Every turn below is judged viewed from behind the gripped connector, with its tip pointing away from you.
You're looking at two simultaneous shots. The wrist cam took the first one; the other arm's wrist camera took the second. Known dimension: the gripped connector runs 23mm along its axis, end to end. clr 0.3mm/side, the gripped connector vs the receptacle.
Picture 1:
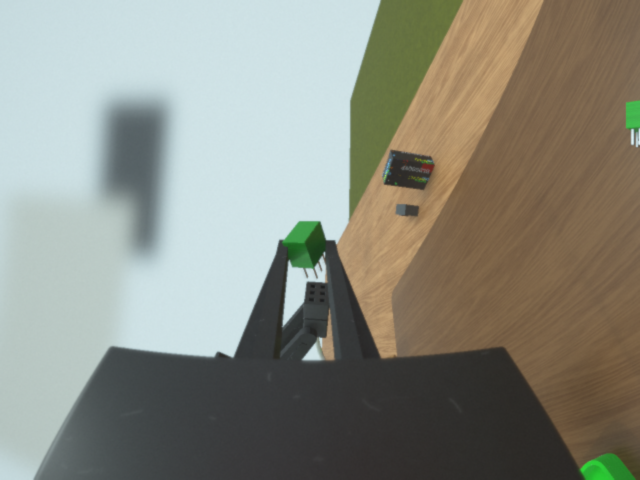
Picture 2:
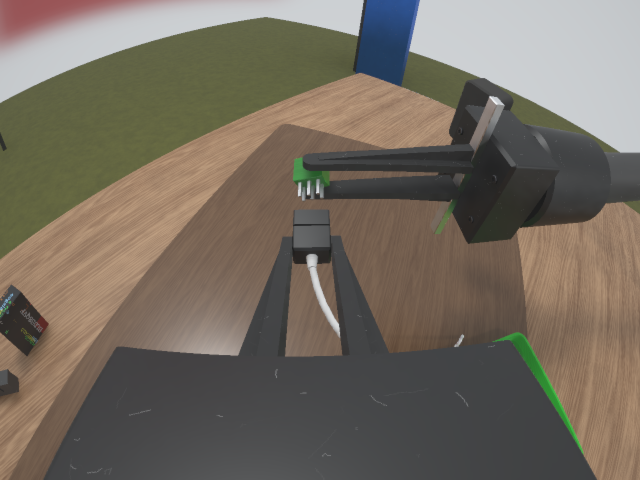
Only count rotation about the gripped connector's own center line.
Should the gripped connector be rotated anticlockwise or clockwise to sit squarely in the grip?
anticlockwise
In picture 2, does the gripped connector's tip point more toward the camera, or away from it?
toward
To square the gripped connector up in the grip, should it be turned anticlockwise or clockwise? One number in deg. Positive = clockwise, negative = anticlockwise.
-26
